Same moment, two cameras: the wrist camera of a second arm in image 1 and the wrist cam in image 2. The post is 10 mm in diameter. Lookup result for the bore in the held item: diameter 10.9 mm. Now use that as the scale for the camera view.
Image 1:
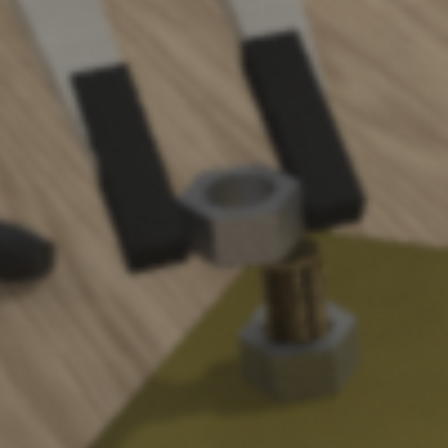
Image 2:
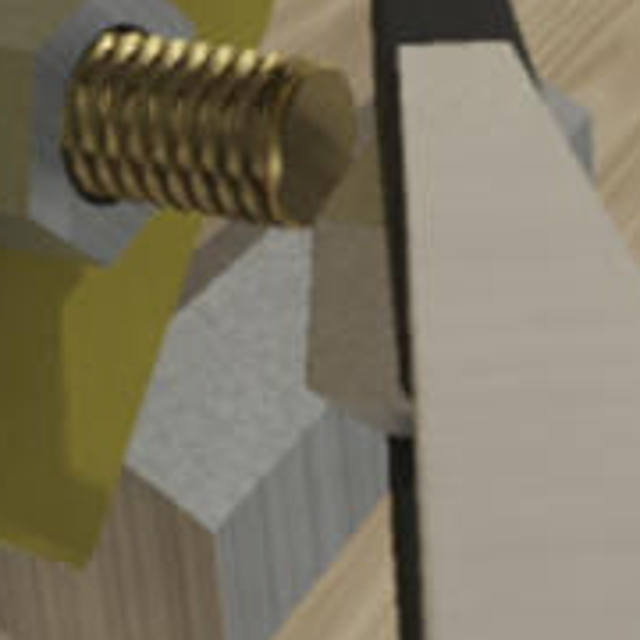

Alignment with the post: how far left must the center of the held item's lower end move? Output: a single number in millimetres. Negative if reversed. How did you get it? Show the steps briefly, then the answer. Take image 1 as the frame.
Leading end at (244, 240), post at (289, 249)
Gap along the axis ≈ 3.3 mm
Pushed straight on, it lands at (246, 259)
Its miss has a component of 44.4 px left
Scale that way ≈ 6.67 px/mm
Offset = 44.4 / 6.67 = 6.7 mm
Final answer: -6.7

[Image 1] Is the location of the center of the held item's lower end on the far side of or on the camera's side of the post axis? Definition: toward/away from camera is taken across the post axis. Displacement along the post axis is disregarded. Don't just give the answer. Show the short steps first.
Image 1: leading end at (244, 240), post at (289, 249)
Image 2: leading end at (377, 269), post at (319, 147)
Let g be the gap along the axis, d the offset away from image 1's camera, and s the offset to the right in image 1
s ≈ -6.6 mm
In image 1 it looks 2.0 mm out along the axis: 0.87 g + 0.49 d + 0.01 s = 2.0
In image 2 it looks 4.3 mm out along the axis: 0.89 g - 0.46 d - 0.08 s = 4.3
Solving: g = 3.3 mm, d = -1.7 mm
Final answer: camera's side

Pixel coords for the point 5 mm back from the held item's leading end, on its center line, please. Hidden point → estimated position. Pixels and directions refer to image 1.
(241, 211)

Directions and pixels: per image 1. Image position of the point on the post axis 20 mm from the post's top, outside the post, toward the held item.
(278, 131)

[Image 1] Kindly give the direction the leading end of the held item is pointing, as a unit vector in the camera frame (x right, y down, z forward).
[0.03, 0.87, 0.48]

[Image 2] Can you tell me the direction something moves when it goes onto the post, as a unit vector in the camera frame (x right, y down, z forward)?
[-0.89, -0.10, 0.44]

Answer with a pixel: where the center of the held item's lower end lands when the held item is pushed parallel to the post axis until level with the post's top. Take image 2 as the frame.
(325, 260)
